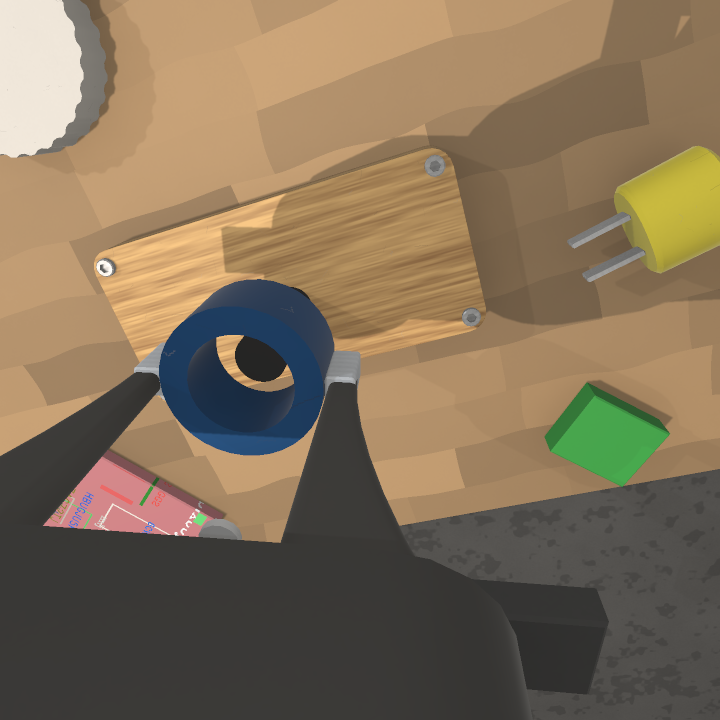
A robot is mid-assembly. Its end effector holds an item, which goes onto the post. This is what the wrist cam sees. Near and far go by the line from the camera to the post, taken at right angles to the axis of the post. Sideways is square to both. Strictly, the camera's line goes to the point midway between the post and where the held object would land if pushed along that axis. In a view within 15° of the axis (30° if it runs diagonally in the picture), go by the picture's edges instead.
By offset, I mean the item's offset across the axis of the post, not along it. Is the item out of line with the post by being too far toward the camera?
Yes
